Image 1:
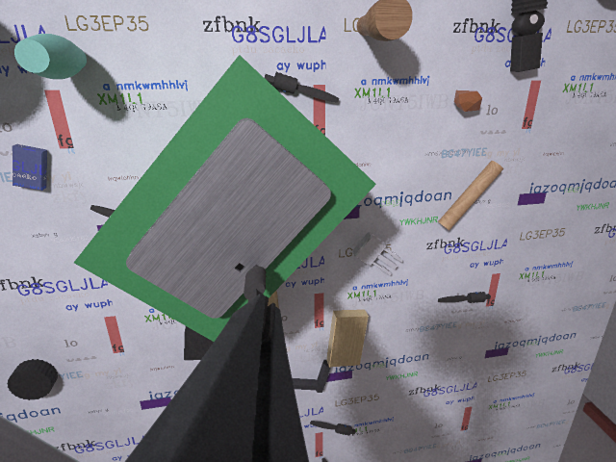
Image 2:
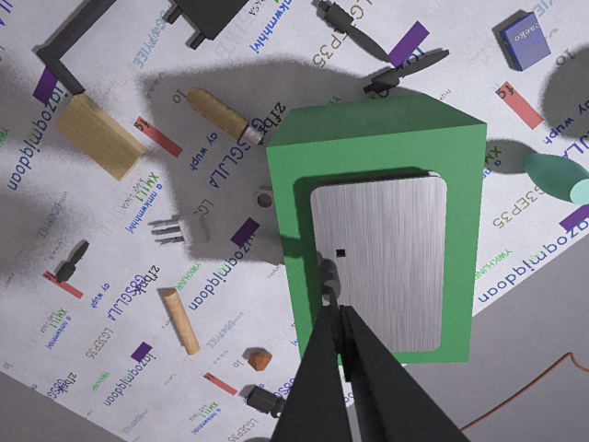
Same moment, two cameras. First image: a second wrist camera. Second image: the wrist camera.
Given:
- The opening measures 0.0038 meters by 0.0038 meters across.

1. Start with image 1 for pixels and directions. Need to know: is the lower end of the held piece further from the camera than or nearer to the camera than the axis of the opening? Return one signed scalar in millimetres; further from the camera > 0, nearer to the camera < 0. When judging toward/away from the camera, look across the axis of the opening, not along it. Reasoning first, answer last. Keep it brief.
Image 1: tip at (256, 268), opening at (239, 267)
Image 2: tip at (326, 263), opening at (340, 253)
Let g be the gap along the axis, d the offset away from image 1's camera, and s the offset to the right in image 1
s ≈ 7.5 mm
In image 1 it looks 1.0 mm out along the axis: 0.48 g + 0.88 d - 0.04 s = 1.0
In image 2 it looks 4.1 mm out along the axis: 0.5 g - 0.61 d + 0.62 s = 4.1
Solving: g = 0.4 mm, d = 1.2 mm
So: 1.2
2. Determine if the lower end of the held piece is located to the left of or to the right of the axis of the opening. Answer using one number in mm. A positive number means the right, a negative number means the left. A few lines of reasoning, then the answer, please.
Tip at (256, 268), opening at (239, 267)
Gap along the axis ≈ 0.4 mm
Pushed straight in, it lands at (256, 268)
Its miss has a component of 16.2 px to the right
Scale that way ≈ 2.15 px/mm
Offset = 16.2 / 2.15 = 7.5 mm
So: 7.5
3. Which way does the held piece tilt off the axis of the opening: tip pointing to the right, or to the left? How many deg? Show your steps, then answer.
Tip at (256, 268)
20 mm back along its center line: (254, 290)
If it were straight, that would be at (258, 291)
The difference has a component of 4.3 px to the left
At about 2.38 px/mm, that's 4.3 / 2.38 = 1.8 mm
Its back end leans asin(1.8 / 20) = 5° that way, so its tip points to the right
So: right, 5 deg
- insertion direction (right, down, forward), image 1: [-0.18, -0.38, 0.91]
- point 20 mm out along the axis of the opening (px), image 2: (342, 280)
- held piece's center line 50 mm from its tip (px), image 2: (339, 345)
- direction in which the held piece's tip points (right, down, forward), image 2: [0.00, -0.37, 0.93]
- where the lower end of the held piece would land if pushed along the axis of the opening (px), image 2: (326, 262)
